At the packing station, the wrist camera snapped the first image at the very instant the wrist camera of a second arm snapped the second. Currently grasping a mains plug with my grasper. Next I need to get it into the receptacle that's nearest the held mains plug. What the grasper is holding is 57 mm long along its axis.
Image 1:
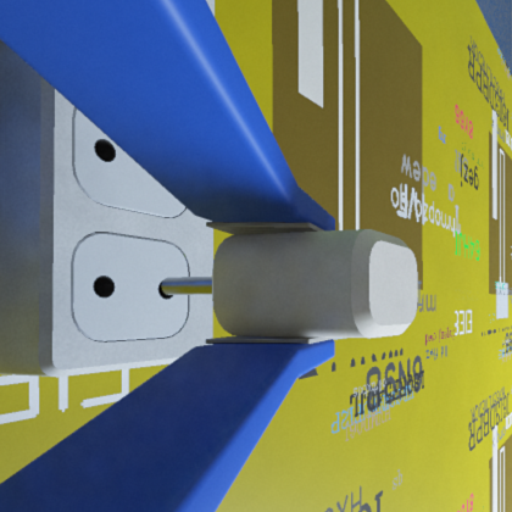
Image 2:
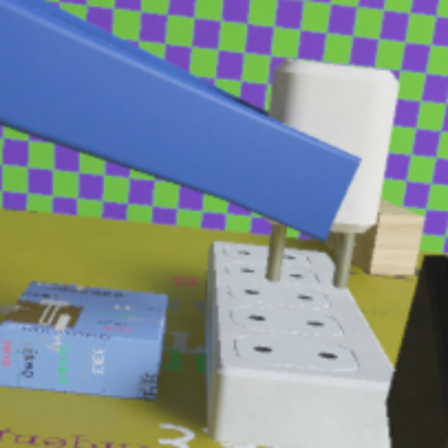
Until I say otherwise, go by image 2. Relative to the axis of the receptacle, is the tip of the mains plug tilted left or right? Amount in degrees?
Right, 0.2°

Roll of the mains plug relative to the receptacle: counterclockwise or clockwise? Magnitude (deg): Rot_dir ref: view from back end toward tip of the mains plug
0.0°

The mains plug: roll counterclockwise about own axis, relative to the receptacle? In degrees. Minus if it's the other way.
0.0

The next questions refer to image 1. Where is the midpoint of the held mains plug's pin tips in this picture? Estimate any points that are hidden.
(197, 287)

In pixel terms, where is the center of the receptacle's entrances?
(137, 288)

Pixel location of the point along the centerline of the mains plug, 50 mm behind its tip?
(367, 285)

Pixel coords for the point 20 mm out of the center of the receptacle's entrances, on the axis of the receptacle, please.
(197, 287)

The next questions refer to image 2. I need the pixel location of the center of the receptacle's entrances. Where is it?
(295, 352)

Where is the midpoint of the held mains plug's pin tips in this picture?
(305, 284)

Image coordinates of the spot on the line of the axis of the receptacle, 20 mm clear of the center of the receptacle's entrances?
(305, 284)

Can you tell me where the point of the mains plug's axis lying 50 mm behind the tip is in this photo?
(332, 95)

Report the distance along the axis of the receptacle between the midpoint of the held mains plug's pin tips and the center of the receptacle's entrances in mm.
20.2 mm

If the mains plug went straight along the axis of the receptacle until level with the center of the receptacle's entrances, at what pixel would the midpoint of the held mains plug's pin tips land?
(295, 352)

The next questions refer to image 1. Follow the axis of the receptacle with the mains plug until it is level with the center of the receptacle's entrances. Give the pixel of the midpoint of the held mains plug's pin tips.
(137, 288)
